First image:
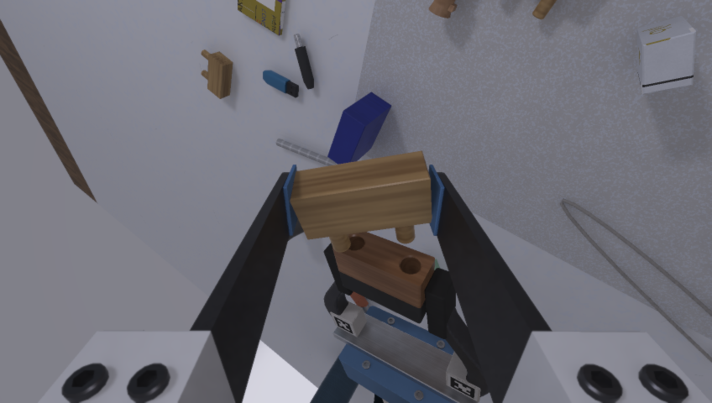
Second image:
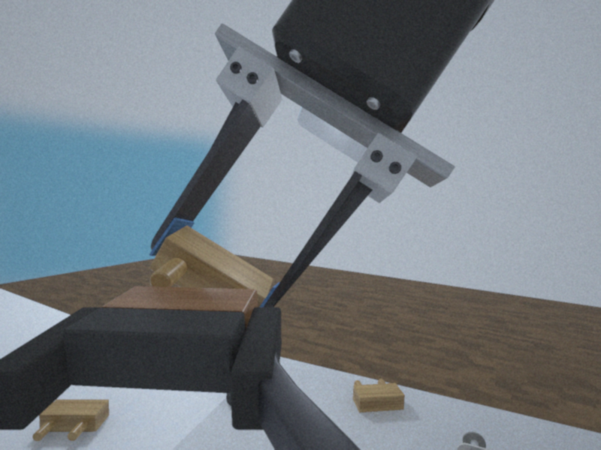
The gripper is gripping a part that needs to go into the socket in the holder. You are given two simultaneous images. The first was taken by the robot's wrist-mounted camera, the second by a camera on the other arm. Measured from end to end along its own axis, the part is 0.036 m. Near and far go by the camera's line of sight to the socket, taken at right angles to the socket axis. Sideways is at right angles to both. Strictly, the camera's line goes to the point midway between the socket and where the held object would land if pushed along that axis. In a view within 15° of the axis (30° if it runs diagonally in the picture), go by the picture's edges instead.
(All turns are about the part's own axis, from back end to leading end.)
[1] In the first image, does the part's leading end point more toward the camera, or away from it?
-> away
